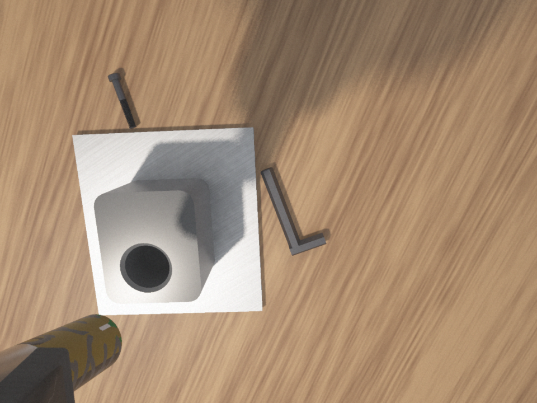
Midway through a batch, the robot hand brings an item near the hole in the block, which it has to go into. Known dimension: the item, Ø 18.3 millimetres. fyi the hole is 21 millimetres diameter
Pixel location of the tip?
(96, 341)
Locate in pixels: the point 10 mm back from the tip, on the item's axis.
(77, 352)
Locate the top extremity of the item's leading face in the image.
(98, 313)
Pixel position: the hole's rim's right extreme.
(168, 268)
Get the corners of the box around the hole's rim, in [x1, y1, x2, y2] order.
[123, 246, 168, 289]
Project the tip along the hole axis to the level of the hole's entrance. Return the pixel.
(149, 278)
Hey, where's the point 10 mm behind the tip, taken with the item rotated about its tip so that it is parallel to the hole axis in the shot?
(80, 360)
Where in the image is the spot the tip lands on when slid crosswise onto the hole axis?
(91, 328)
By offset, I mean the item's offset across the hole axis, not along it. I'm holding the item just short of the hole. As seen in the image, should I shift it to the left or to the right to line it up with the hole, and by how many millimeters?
To the left, 1.3 mm
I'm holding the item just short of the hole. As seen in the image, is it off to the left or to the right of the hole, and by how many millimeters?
To the right, 1.3 mm
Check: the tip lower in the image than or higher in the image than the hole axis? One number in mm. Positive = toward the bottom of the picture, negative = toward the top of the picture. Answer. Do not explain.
5.0
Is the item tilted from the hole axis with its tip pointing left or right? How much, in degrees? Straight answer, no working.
6° right
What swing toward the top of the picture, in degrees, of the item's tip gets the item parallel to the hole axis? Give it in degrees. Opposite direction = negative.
15
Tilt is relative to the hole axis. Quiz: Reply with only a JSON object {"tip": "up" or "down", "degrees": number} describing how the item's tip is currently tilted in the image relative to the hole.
{"tip": "down", "degrees": 15}
